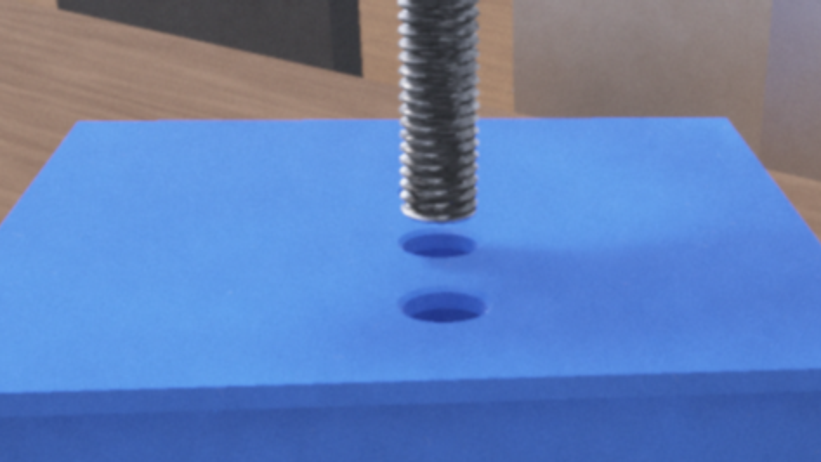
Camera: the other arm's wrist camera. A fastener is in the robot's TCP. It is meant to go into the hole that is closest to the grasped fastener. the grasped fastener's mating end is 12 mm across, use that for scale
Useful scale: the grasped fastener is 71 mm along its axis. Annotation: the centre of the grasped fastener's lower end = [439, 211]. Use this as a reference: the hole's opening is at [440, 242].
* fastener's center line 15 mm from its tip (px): [439, 115]
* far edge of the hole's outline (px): [440, 228]
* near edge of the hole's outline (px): [440, 256]
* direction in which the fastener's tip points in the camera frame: [-0.06, 0.87, 0.49]
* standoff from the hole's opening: 7.3 mm
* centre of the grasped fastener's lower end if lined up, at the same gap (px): [439, 198]
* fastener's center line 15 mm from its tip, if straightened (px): [436, 115]
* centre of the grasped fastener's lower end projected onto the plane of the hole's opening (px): [440, 256]
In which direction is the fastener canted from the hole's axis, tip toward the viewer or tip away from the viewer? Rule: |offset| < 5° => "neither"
neither
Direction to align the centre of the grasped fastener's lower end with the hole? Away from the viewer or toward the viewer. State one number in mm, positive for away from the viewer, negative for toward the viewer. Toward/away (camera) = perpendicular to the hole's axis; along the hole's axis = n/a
6.4
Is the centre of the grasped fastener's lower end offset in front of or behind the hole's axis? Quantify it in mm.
6.4 mm in front
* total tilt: 1.6°
